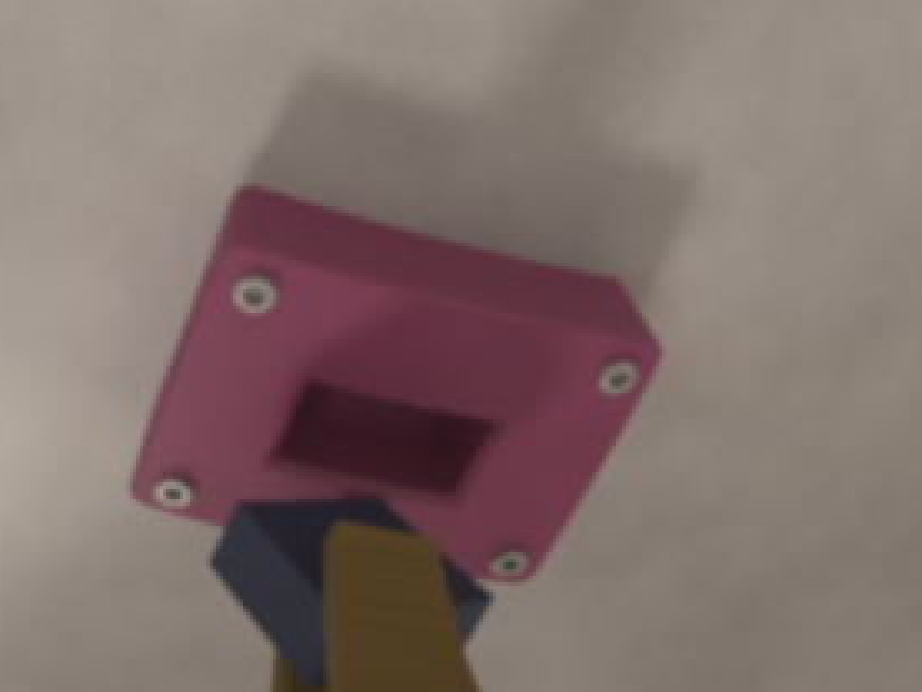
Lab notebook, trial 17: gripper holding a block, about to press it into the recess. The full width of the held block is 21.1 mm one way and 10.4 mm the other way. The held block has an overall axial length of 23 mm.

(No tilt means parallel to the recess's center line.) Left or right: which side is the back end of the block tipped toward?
Right
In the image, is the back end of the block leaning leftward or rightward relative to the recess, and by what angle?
Rightward, 32°
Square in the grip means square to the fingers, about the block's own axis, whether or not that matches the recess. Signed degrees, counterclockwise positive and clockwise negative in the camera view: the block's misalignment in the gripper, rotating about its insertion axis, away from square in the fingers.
-7°
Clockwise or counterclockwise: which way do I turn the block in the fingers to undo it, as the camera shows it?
counterclockwise
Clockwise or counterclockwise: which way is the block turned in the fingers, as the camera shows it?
clockwise
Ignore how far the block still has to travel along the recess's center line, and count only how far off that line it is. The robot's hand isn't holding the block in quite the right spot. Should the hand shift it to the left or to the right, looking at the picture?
It should shift it to the right.
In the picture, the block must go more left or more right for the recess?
More right
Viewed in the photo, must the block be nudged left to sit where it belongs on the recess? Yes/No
No
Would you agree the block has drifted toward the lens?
No
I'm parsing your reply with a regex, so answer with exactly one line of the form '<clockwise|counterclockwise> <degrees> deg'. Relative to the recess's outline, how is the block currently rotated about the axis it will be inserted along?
clockwise 5 deg
